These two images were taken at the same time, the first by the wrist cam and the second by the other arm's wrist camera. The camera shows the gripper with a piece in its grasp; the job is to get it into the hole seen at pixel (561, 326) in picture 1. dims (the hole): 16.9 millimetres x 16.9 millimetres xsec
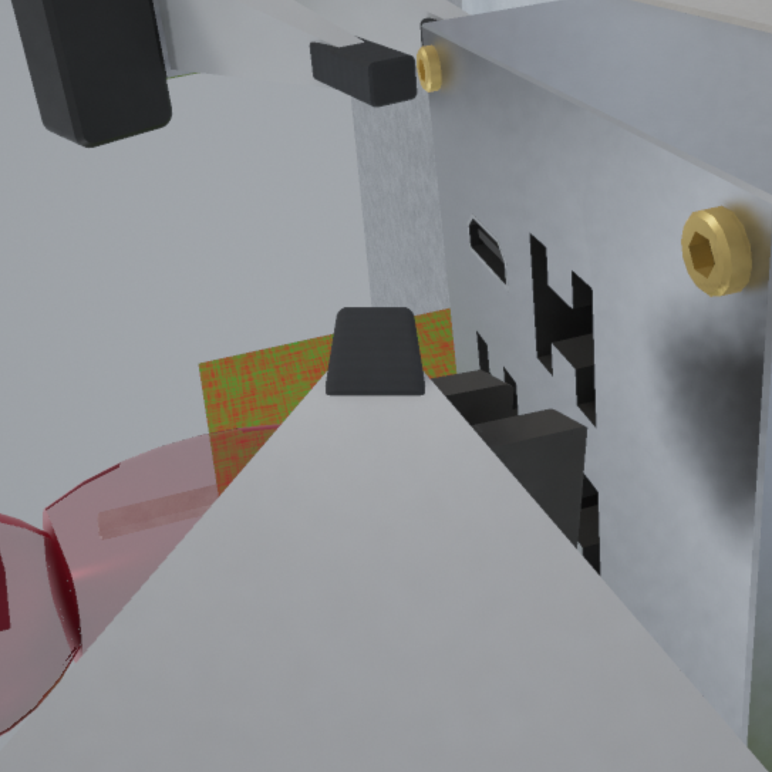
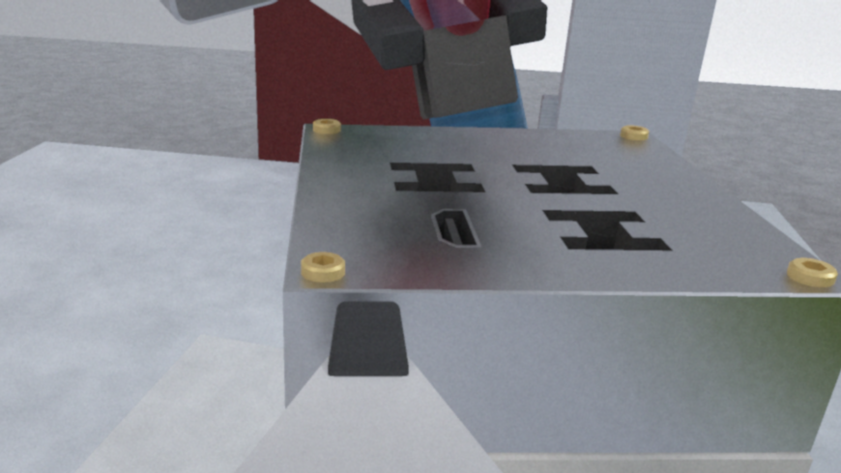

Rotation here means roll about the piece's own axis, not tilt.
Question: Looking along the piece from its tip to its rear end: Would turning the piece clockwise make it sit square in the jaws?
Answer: Yes

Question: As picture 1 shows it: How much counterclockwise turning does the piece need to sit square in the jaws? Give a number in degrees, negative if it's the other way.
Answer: 2

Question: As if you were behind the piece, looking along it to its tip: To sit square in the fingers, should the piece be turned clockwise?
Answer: No
